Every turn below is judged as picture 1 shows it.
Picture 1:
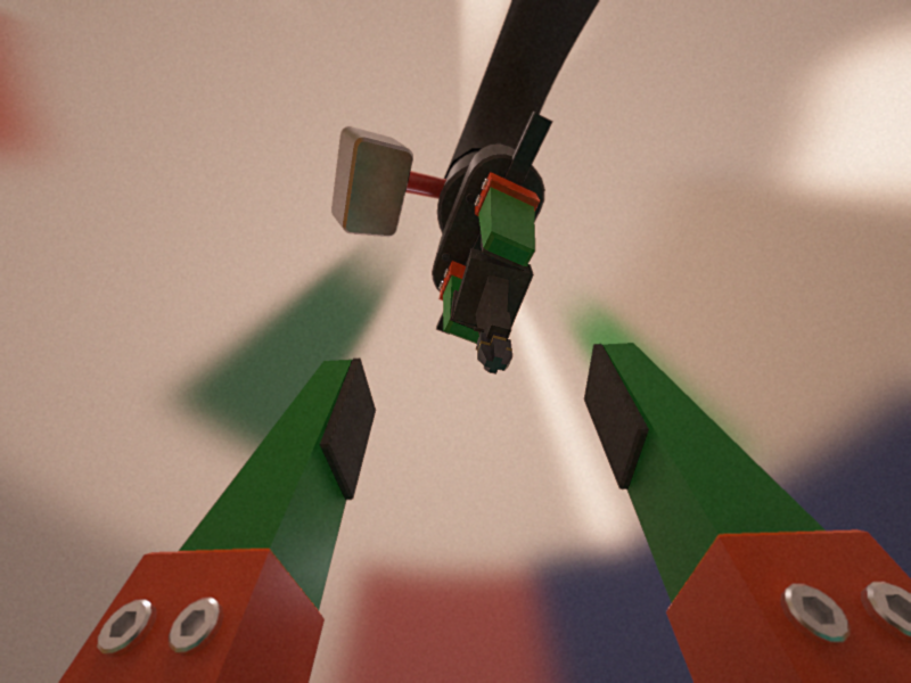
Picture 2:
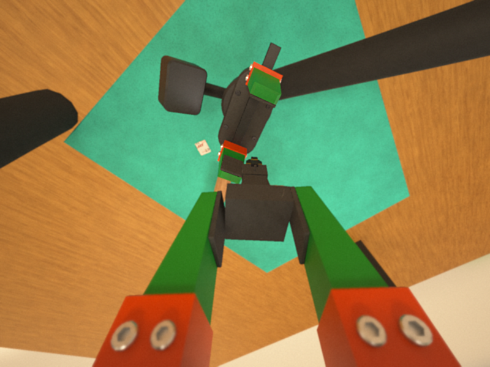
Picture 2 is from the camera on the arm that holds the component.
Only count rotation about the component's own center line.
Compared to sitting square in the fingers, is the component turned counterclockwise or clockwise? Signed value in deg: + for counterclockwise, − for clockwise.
8
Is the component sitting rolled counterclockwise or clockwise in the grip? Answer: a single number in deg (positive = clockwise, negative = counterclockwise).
-8
